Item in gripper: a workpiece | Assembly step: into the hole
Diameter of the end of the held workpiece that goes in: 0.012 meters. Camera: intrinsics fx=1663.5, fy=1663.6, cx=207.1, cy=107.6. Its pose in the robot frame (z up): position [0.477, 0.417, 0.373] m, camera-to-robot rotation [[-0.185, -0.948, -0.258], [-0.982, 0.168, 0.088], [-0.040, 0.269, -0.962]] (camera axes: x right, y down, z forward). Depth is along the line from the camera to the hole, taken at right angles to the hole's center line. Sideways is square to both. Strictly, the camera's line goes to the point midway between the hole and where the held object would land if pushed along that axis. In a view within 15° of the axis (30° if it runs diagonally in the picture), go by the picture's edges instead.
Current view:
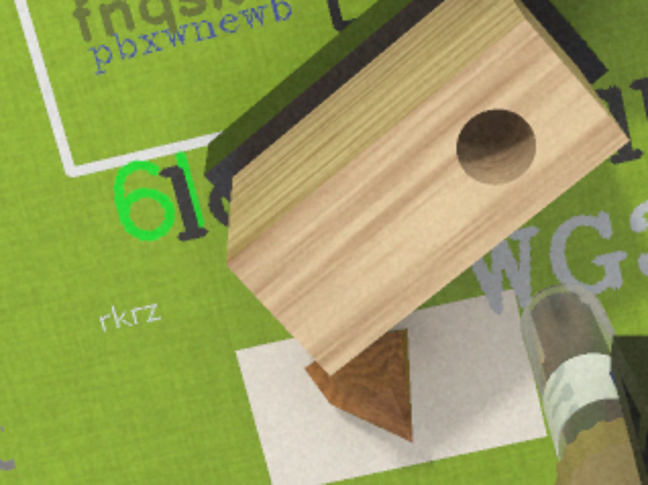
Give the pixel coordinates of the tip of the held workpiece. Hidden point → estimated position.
(563, 322)

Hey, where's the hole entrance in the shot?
(496, 147)

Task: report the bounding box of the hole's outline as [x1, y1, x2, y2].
[456, 109, 536, 184]

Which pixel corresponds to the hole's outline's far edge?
(511, 181)

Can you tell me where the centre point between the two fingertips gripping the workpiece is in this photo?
(632, 432)

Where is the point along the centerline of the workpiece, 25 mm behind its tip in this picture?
(587, 386)

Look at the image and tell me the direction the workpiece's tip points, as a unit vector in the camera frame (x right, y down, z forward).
[0.09, -0.19, 0.98]

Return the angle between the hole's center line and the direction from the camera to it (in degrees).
18

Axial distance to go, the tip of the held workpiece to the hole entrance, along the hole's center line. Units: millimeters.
77 mm

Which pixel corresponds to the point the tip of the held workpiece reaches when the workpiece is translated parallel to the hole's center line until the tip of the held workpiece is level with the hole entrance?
(493, 158)

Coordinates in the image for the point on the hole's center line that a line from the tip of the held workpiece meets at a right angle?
(566, 308)

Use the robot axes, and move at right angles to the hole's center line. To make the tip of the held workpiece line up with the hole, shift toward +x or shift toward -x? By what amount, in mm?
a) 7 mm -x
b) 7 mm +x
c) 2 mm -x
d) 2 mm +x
d

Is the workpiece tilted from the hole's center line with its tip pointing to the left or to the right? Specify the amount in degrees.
1° right

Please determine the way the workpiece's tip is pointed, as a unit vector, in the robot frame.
[-0.08, -0.03, -1.00]

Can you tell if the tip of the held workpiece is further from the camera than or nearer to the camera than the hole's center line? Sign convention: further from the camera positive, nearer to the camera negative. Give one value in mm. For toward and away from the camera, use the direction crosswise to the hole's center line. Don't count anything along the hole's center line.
2

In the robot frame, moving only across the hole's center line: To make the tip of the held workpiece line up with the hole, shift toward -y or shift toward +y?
-y

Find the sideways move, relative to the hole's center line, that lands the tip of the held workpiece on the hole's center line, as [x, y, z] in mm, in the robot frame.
[2.0, -0.7, 0.0]

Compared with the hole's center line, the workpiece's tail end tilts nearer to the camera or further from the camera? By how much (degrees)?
5° nearer

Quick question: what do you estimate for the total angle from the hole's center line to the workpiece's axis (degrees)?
5
